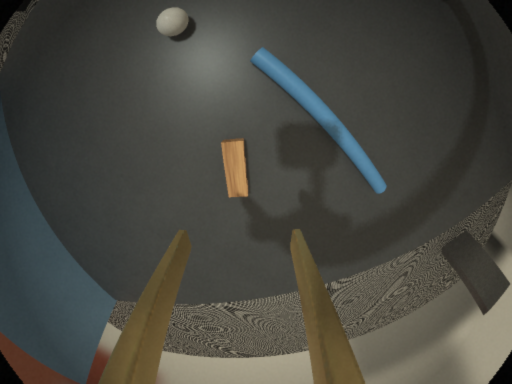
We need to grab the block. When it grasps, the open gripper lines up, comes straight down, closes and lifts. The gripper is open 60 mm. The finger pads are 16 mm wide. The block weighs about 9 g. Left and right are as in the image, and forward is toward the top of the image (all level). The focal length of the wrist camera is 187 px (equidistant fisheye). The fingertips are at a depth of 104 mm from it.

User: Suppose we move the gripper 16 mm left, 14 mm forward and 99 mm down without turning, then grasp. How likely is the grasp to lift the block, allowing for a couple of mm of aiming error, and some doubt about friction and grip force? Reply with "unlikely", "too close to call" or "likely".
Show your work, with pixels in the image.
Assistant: Open fingertips: (201, 160) and (259, 158)
Their height above the table: 7 mm
Way in: clear.
The fingers overlap it by 5 mm from their tips.
Width at the pads: 21 mm
Once gripped, the pads press on it head-on.
Weight: about 9 g
Center of mass: (235, 168), 11 mm horizontally from the middle of where it's gripped
The pads can hold that.
Answer: likely

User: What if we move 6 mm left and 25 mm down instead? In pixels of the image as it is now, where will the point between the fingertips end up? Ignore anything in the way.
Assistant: (232, 214)

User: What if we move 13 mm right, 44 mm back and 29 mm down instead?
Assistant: (259, 253)
